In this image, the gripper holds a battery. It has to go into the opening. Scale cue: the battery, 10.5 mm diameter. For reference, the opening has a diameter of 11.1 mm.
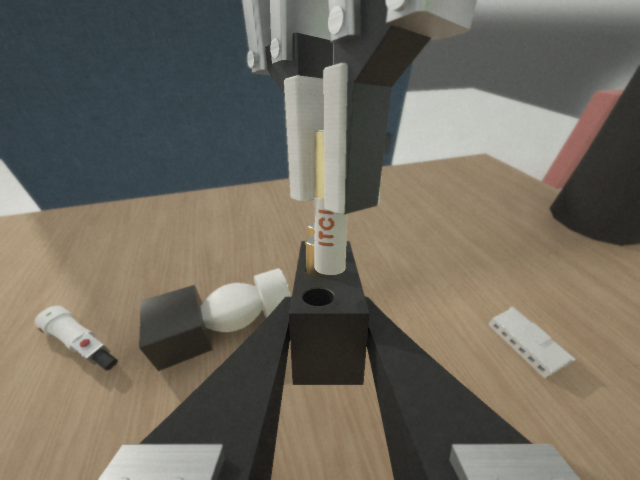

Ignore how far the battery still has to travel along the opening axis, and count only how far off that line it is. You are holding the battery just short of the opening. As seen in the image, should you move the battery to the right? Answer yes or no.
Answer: No

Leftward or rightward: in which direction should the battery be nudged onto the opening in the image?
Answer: Leftward
